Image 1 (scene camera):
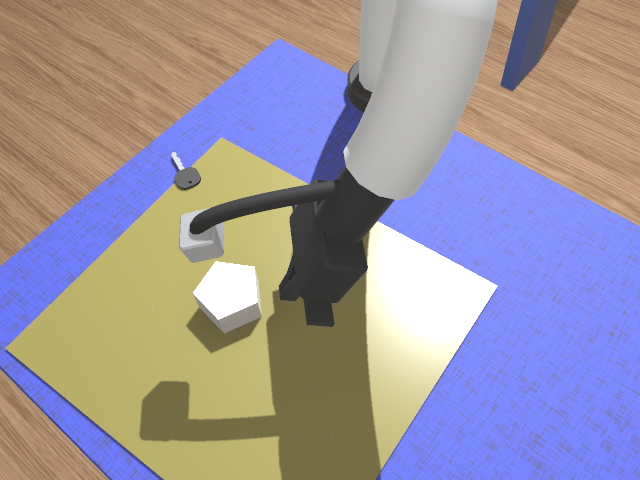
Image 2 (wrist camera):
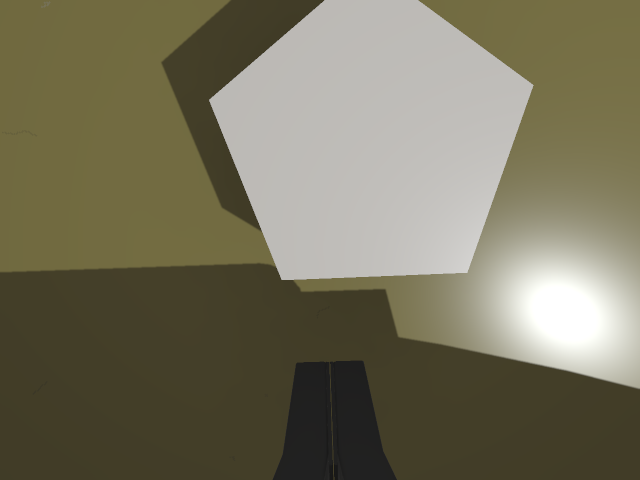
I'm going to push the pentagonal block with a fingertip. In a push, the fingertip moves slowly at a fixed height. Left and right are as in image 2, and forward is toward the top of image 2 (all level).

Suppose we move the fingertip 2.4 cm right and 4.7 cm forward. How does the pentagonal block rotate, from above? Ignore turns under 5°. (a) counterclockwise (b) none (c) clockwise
a

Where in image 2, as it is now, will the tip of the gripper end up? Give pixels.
(441, 188)

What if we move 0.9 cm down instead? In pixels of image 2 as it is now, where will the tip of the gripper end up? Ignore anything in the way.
(329, 365)

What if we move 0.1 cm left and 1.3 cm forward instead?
(327, 331)

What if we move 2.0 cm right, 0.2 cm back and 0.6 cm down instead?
(408, 375)
